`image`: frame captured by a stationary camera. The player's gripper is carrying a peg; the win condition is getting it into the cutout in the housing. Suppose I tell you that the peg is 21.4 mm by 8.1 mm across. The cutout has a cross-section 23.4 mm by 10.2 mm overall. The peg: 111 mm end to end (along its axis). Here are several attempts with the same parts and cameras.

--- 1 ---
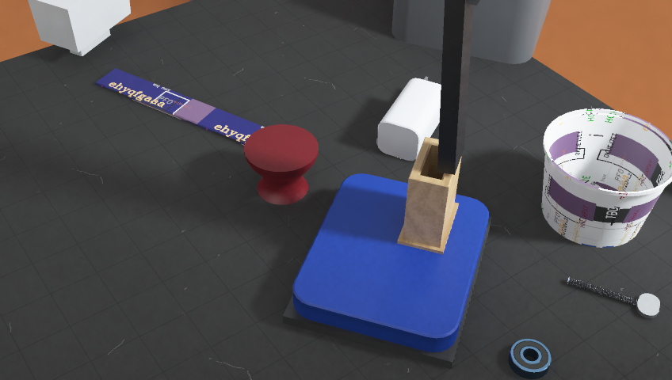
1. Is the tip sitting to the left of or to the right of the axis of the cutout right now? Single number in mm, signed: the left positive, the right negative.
-7

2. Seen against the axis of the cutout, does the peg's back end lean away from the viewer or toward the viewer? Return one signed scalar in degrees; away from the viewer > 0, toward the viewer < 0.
4

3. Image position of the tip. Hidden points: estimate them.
(450, 160)

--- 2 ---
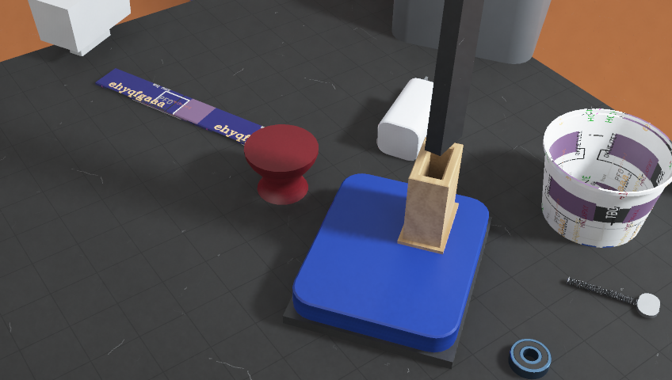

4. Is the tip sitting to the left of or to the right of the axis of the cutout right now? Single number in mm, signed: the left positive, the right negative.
-2

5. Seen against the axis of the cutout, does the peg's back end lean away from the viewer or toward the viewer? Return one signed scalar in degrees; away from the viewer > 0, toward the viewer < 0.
7

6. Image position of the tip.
(443, 143)

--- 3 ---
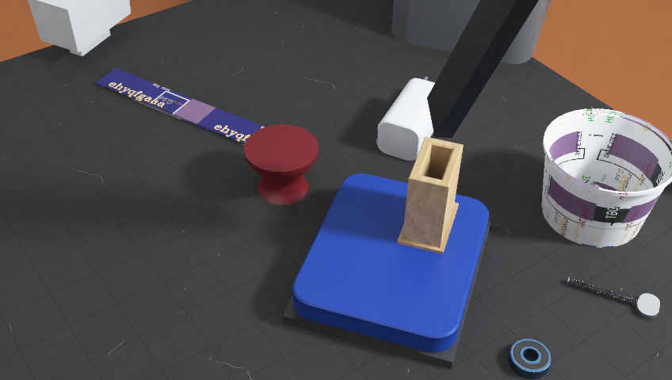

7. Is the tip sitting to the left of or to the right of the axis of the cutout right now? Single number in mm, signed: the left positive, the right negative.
1

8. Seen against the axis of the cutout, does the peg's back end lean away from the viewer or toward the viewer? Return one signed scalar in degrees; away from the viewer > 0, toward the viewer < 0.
-13

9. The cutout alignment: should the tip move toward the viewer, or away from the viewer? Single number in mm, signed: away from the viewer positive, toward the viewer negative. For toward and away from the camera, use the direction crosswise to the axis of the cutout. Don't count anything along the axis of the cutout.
1

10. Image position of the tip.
(439, 117)

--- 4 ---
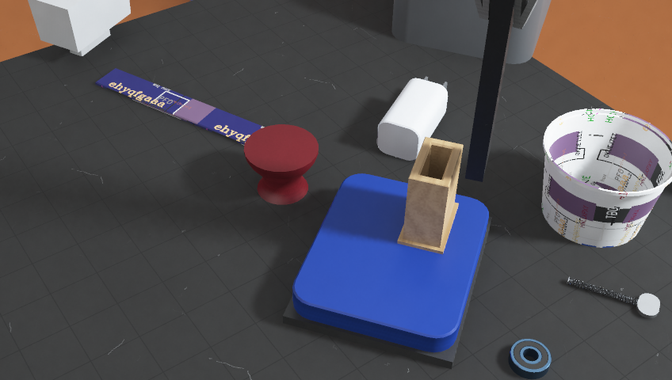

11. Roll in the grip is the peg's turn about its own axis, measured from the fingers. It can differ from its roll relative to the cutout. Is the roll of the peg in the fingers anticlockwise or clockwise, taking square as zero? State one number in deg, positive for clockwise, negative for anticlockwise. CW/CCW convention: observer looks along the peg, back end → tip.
-13

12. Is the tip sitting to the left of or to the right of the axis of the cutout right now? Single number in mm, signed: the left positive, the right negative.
-19

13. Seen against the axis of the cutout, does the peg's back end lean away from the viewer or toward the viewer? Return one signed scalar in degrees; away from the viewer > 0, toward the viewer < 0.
-6

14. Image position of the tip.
(477, 163)

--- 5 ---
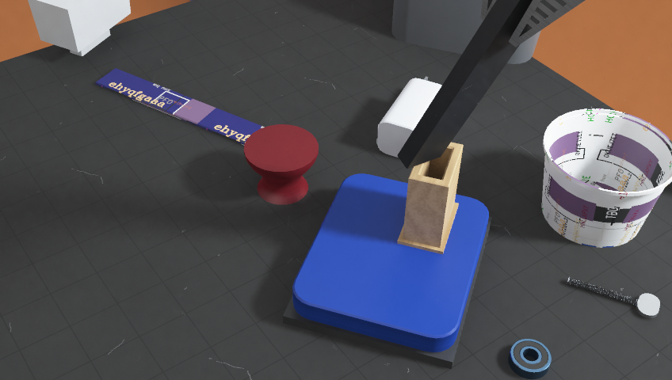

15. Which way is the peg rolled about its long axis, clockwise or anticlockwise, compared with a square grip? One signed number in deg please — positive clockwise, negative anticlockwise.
17

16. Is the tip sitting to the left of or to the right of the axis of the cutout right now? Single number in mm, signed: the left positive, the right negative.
8

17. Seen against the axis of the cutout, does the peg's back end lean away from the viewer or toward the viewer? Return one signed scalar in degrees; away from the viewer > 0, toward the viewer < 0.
-7

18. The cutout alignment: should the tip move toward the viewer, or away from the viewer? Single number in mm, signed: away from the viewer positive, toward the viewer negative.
2

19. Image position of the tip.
(419, 156)

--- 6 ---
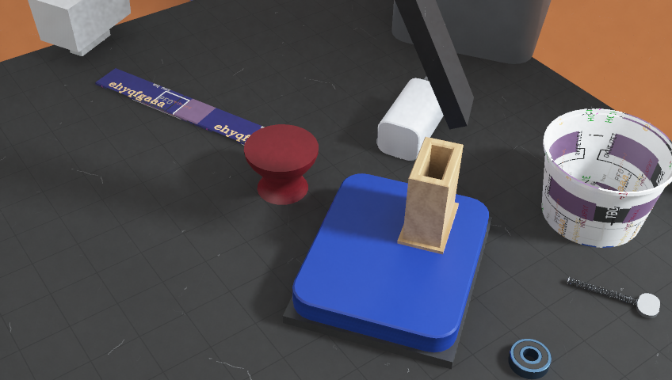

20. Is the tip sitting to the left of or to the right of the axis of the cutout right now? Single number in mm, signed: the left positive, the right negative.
-8

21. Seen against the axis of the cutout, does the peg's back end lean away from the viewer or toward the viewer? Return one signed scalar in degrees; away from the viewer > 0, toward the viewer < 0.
2

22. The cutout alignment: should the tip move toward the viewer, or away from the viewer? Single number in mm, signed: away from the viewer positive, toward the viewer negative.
1

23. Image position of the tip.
(461, 113)
